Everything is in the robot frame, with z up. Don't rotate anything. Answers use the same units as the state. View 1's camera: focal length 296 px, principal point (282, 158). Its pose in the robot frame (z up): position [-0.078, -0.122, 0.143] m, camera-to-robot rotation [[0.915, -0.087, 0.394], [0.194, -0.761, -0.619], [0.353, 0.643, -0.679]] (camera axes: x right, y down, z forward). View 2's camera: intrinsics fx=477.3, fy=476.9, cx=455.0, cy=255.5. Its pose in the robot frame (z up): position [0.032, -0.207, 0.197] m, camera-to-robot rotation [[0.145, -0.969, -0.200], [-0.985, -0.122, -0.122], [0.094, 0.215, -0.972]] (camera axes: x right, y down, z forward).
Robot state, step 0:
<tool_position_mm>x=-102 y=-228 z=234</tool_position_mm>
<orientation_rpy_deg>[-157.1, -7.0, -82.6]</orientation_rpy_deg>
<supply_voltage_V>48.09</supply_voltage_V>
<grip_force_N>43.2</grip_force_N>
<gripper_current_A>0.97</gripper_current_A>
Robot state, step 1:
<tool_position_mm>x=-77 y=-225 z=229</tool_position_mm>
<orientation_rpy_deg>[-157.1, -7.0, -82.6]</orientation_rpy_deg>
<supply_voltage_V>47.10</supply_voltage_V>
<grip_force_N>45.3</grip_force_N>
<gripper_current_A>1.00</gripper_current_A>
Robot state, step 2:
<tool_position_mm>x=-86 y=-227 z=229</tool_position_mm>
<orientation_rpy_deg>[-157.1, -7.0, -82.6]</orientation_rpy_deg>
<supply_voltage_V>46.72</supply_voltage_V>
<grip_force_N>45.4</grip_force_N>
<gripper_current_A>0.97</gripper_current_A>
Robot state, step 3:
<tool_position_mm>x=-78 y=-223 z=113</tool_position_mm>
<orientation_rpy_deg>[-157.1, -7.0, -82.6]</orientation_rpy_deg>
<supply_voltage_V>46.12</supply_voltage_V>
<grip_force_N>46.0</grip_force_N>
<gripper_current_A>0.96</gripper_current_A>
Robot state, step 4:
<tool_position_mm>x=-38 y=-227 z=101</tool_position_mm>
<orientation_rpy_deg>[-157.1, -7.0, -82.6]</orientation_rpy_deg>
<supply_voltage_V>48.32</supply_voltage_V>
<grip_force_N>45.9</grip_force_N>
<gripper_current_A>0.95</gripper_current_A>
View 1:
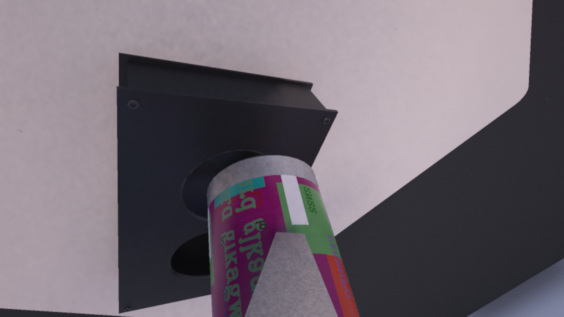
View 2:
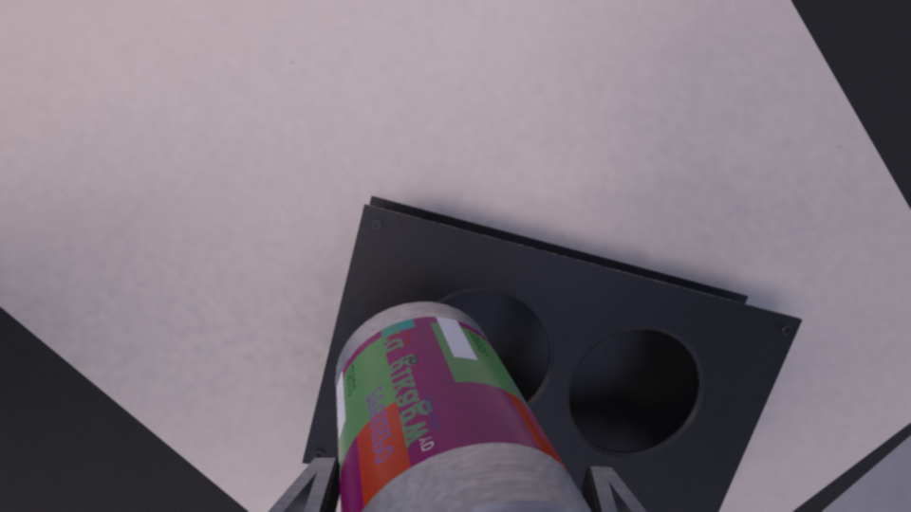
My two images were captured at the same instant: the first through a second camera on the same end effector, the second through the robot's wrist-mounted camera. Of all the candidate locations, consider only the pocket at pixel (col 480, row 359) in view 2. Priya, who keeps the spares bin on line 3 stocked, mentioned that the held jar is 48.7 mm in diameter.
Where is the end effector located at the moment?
x=-38 y=-227 z=101

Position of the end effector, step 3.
x=-78 y=-223 z=113
